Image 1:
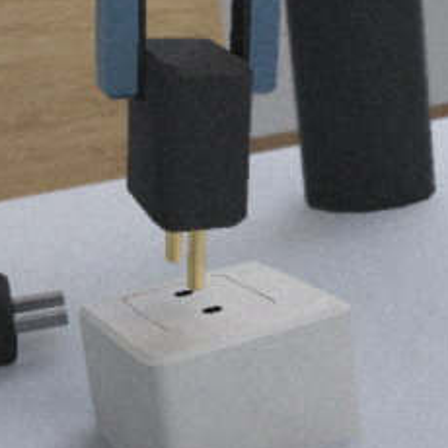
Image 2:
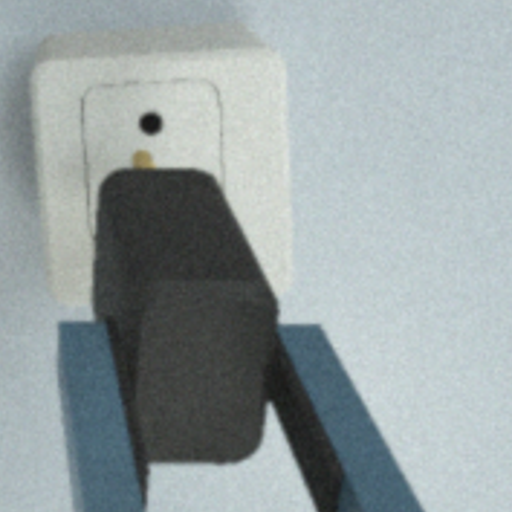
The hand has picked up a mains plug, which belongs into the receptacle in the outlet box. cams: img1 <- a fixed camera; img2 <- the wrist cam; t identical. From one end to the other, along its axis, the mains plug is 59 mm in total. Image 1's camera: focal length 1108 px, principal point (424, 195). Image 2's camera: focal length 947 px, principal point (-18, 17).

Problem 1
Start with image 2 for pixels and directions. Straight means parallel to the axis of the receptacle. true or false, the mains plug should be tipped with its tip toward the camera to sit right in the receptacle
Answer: false

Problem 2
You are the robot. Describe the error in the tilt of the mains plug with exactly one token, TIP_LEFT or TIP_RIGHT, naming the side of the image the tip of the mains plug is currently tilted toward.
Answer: TIP_LEFT

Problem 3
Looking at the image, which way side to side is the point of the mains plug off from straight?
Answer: Left

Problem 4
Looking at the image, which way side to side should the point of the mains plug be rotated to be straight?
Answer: Right

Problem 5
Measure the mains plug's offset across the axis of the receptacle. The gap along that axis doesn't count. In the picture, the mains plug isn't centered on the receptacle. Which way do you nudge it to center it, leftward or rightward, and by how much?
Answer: Rightward, 5 mm

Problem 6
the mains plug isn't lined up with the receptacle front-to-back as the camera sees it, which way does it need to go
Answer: forward, toward the camera

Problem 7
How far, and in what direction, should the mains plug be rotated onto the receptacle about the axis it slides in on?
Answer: 6.0 degrees counterclockwise
